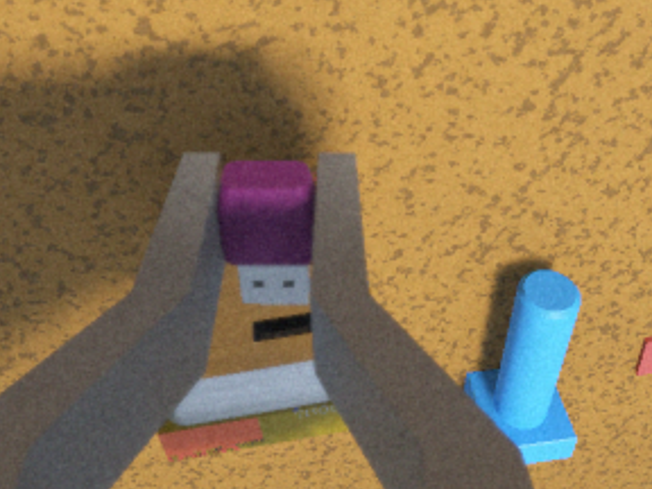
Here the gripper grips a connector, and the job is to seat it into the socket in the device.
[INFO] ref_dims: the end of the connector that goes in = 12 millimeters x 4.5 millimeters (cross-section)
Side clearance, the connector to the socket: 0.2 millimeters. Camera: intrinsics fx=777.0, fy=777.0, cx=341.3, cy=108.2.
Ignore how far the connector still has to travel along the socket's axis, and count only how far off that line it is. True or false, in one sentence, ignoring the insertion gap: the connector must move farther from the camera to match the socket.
True, it must move farther from the camera.
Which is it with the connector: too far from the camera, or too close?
Too close to the camera, 5.0 mm.
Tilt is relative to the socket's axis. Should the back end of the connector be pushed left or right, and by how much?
Left, 3°
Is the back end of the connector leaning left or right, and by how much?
Right, 3°
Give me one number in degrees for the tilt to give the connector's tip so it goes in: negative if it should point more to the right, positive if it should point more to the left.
-3°
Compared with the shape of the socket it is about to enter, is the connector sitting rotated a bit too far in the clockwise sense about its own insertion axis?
Yes
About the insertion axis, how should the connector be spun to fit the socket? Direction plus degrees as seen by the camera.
CCW 9°
